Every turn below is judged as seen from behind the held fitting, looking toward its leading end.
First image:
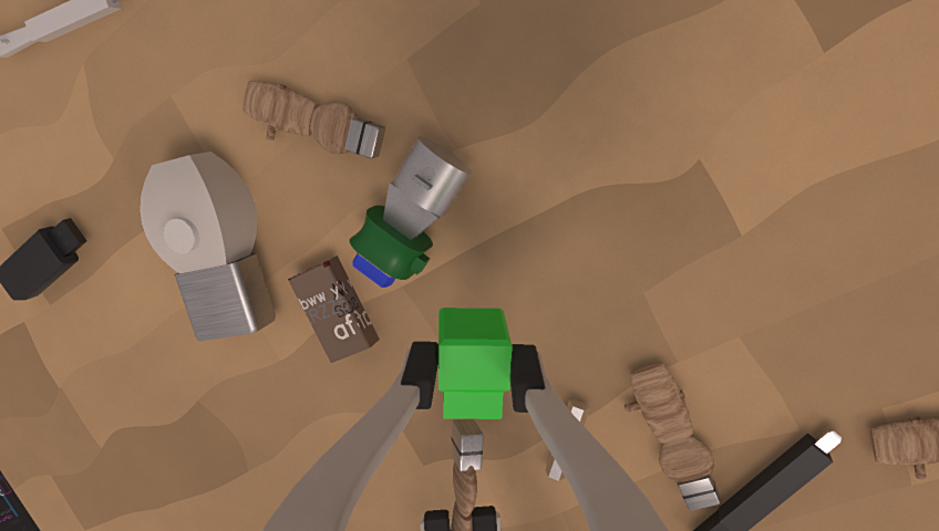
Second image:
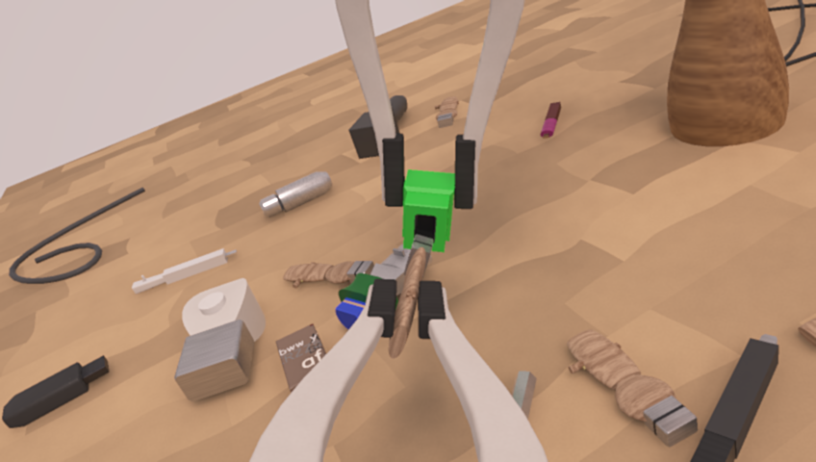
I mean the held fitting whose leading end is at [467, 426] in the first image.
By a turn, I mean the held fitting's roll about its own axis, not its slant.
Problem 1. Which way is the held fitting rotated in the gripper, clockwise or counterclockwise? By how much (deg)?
clockwise, 13°
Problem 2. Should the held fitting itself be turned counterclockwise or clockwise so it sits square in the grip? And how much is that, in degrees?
counterclockwise, 13°
